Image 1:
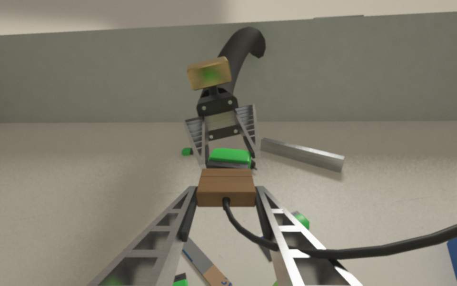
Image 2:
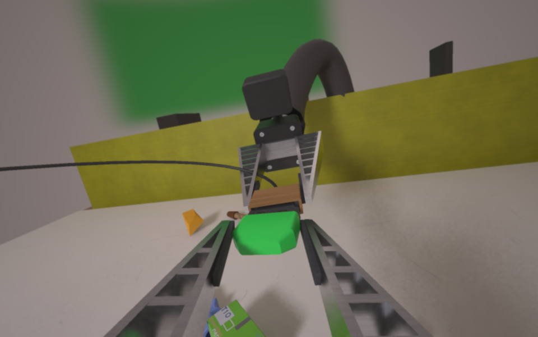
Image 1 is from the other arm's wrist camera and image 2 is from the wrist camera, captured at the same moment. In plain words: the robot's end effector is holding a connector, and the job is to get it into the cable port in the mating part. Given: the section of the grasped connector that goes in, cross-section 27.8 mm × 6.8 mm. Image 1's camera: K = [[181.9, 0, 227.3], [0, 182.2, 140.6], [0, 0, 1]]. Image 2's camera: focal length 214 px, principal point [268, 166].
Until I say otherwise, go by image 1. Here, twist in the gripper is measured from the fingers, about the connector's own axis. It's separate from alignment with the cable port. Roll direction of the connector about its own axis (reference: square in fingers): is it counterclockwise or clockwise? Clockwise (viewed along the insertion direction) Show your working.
Across its leading end, its midline runs from [206, 169] to [247, 173]
Square in the fingers, that would run from [206, 173] to [247, 169]
So it's rolled about 13° counterclockwise
=> counterclockwise

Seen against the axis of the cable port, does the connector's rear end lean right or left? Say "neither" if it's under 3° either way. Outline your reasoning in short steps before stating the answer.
Leading end at [226, 171]
20 mm back along its center line: [231, 157]
If it were straight, that would be at [226, 157]
The difference has a component of 4.6 px right
At about 1.3 px/mm, that's 4.6 / 1.3 = 3.5 mm
Its rear end leans asin(3.5 / 20) = 10° that way, so its leading end points left
=> right

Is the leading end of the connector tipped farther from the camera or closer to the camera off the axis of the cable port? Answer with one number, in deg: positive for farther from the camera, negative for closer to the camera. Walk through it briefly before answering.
Leading end at [226, 171]
20 mm back along its center line: [231, 157]
If it were straight, that would be at [226, 157]
The difference has a component of 0.1 px closer to the camera
At about 1.17 px/mm, that's 0.1 / 1.17 = 0.1 mm
Its rear end leans asin(0.1 / 20) = 0° that way
=> 0

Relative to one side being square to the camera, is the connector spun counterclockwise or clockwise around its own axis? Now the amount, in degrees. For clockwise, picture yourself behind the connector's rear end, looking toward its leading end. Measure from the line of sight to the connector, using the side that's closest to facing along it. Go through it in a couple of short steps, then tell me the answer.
Across its leading end, its midline runs from [206, 169] to [247, 173]
Square to the camera, that would run from [206, 164] to [246, 178]
So it's rolled about 16° clockwise
=> clockwise, 16°
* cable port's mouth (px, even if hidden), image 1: [226, 175]
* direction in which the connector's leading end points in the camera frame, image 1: [-0.17, 0.36, -0.91]
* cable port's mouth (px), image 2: [275, 210]
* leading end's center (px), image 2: [274, 214]
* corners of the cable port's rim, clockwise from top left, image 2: [250, 208], [298, 200], [300, 211], [253, 218]
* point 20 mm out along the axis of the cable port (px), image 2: [272, 229]
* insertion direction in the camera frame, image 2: [0.10, -0.27, 0.96]
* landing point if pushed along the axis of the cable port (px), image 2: [275, 210]
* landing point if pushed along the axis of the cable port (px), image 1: [226, 175]

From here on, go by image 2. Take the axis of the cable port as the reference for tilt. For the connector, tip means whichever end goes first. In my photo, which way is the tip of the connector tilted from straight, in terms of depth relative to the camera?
Toward the camera
